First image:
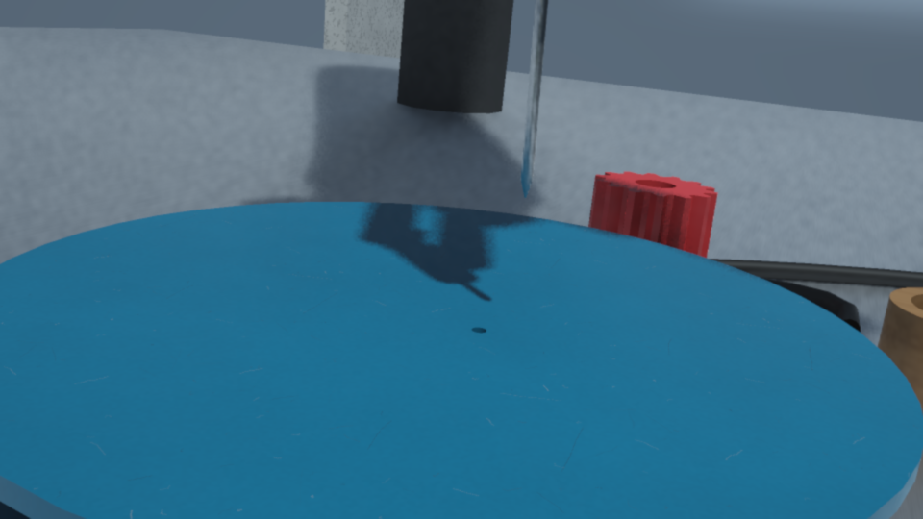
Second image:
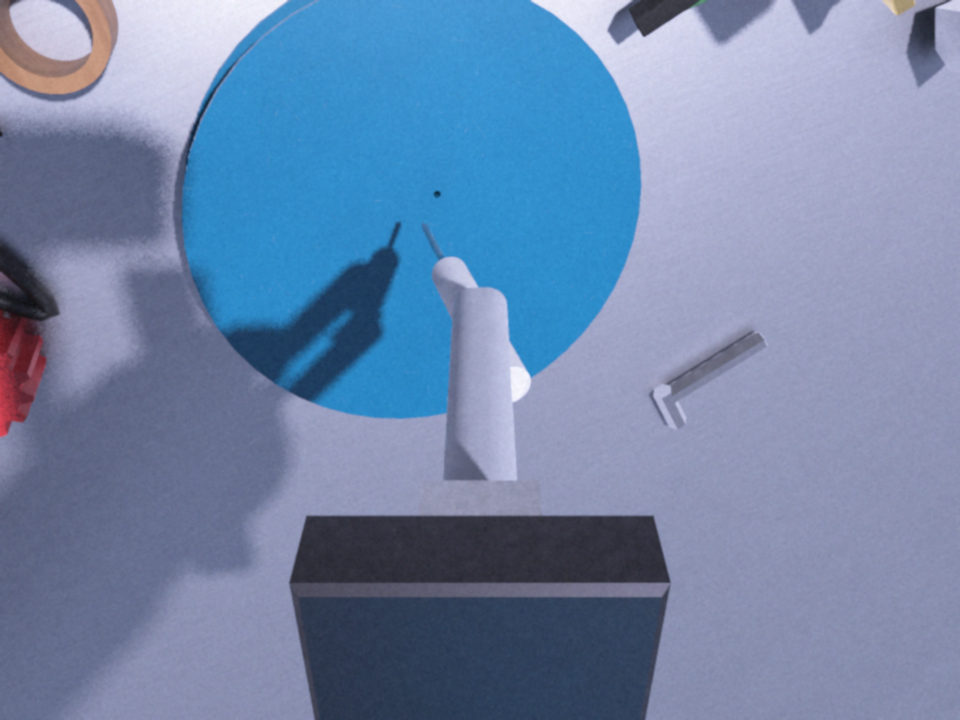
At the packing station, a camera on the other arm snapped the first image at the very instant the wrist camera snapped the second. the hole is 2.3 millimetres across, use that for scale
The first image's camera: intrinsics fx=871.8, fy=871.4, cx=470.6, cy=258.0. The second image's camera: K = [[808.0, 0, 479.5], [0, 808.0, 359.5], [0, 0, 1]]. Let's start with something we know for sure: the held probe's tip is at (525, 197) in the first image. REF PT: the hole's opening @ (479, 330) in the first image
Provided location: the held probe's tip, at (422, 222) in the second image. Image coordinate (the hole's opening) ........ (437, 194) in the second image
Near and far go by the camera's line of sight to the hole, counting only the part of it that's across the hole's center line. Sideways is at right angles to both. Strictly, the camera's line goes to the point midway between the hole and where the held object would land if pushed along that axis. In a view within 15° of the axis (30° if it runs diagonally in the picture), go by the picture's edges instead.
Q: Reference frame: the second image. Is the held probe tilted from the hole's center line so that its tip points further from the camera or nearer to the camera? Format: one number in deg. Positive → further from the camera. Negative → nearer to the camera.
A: -2

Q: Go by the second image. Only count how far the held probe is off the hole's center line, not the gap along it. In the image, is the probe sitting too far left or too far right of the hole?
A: Left

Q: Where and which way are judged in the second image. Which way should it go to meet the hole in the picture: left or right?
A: Right

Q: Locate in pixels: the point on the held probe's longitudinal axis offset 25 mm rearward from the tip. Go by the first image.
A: (539, 32)

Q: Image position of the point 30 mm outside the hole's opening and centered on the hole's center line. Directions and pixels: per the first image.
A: (498, 137)

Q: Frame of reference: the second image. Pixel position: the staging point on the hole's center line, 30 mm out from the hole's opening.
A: (461, 231)

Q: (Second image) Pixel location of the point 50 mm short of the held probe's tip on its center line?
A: (467, 307)

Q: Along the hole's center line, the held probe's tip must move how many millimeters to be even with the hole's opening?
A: 19.9 mm

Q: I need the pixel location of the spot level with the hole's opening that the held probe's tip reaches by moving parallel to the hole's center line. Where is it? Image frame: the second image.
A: (408, 198)

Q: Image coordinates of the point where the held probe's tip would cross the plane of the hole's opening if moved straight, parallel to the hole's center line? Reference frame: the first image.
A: (511, 317)
